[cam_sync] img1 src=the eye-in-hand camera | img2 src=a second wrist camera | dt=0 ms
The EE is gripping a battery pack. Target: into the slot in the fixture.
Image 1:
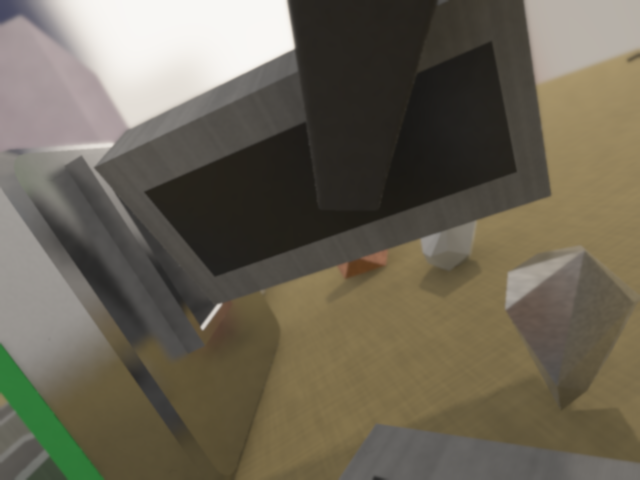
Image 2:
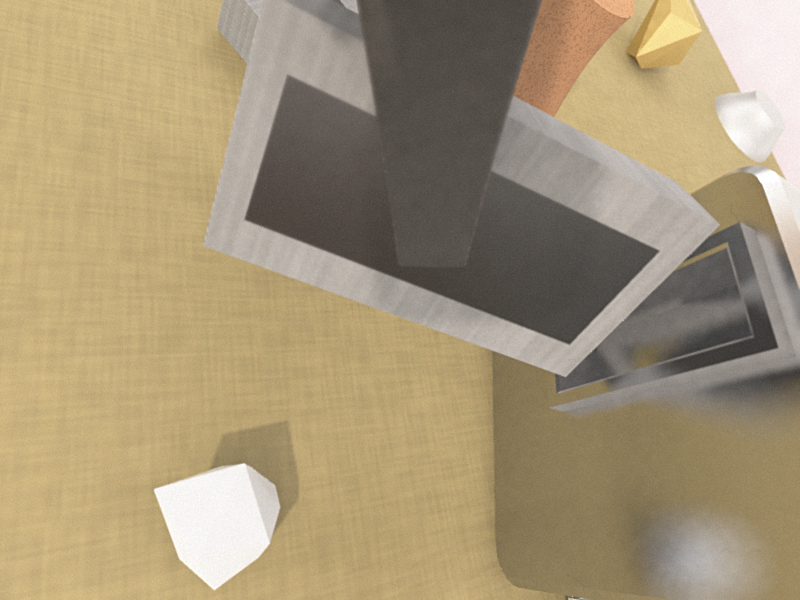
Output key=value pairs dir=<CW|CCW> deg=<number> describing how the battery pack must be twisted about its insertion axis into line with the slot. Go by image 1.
dir=CW deg=23
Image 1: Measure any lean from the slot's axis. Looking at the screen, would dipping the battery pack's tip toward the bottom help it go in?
Yes
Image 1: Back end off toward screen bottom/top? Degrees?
Toward screen bottom, 6°
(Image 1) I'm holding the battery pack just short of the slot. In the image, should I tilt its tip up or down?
Down
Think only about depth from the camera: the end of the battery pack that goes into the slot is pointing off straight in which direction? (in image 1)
Away from the camera
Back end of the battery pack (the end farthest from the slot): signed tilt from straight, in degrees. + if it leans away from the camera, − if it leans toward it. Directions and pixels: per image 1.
-7°
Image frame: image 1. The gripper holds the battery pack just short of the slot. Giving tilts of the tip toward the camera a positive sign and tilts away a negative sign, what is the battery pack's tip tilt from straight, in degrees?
-7°
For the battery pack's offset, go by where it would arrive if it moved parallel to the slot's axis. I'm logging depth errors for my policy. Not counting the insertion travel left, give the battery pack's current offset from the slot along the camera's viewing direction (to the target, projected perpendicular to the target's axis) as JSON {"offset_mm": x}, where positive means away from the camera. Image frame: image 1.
{"offset_mm": -6}
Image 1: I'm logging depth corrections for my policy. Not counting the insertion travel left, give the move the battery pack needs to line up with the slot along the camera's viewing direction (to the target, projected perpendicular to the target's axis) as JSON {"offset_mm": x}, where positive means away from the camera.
{"offset_mm": 6}
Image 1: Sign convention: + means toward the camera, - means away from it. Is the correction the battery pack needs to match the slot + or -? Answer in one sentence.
The correction is -.
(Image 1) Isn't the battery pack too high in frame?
Yes
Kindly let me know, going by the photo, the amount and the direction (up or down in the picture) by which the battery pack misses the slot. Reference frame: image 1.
Up, 3 mm
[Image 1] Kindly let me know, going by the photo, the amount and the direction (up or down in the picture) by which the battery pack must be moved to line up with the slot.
Down, 3 mm
